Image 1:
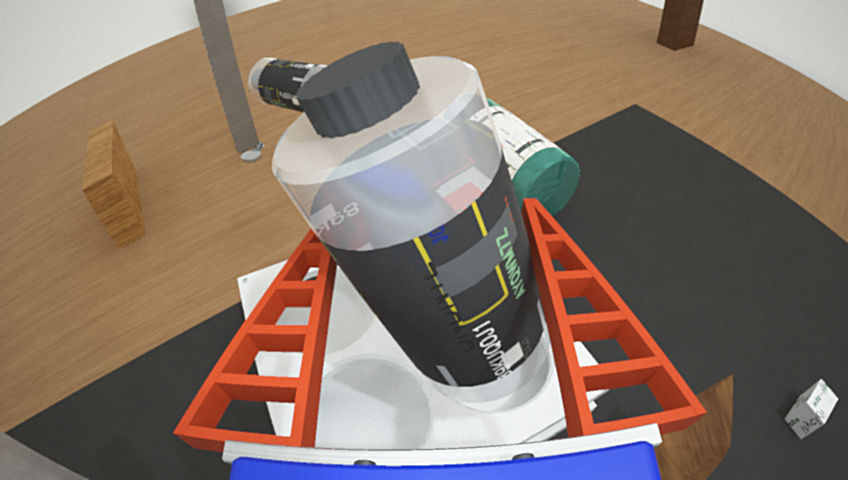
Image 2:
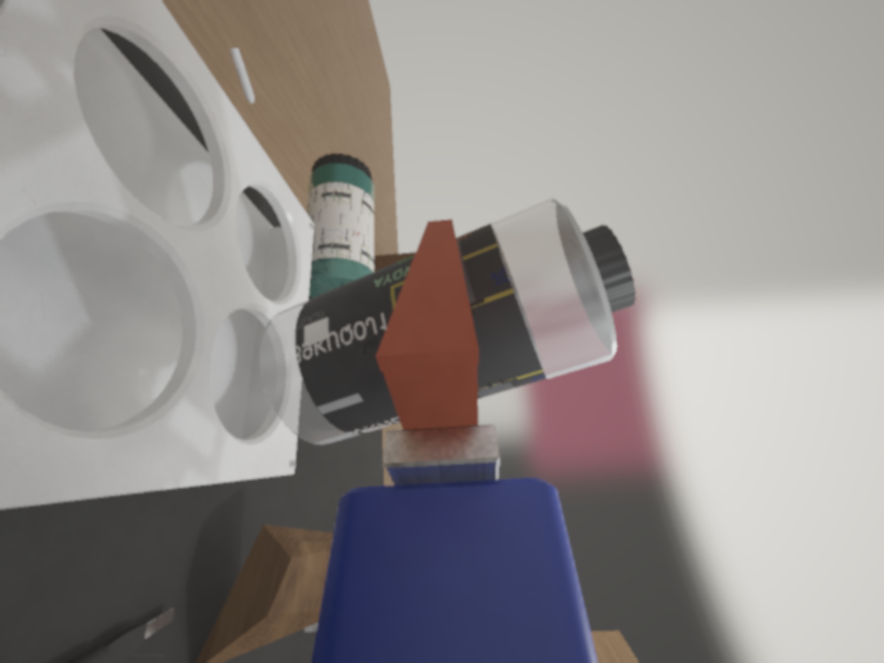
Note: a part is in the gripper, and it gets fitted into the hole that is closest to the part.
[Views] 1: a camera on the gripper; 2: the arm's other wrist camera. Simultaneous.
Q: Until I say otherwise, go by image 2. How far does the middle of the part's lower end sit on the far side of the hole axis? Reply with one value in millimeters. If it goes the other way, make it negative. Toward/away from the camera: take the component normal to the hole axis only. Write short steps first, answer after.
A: Image 2: leading end at x=311, y=374, hole at x=258, y=372
Image 1: leading end at x=483, y=342, hole at x=492, y=354
Let g be the gap along the axis, d the offset away from image 2's camera, and s the offset downward in image 2
s ≈ 3.1 mm
In image 2 it looks 21.4 mm out along the axis: 0.86 g + 0.51 d = 21.4
In image 1 it looks -5.3 mm across the axis (right is positive): 0.57 d + 0.82 s = -5.3
Solving: g = 33.0 mm, d = -13.8 mm
So: -13.8
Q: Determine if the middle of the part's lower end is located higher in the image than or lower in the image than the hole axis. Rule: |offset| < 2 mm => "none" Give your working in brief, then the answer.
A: Leading end at x=311, y=374, hole at x=258, y=372
Gap along the axis ≈ 33.0 mm
Pushed straight in, it lands at x=241, y=379
Its miss has a component of 6.5 px down in the image
Scale that way ≈ 2.09 px/mm
Offset = 6.5 / 2.09 = 3.1 mm
So: Lower
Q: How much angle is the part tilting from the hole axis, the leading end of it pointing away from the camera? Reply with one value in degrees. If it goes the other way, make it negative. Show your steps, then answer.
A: If it were straight, the part would be seen about 67° from end-on
It's seen about 55° from end-on
Its back end leans 67 - 55 = 12° closer to the camera, so its leading end points farther from the camera
So: 12
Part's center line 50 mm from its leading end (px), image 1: x=450, y=274
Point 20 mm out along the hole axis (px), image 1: x=496, y=335
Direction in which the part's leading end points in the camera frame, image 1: [0.35, 0.69, 0.64]
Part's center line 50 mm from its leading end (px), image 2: x=408, y=340
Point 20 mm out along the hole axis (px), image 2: x=297, y=369
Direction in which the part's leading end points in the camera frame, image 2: [-0.91, 0.33, 0.24]
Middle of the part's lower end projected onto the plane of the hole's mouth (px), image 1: x=478, y=373
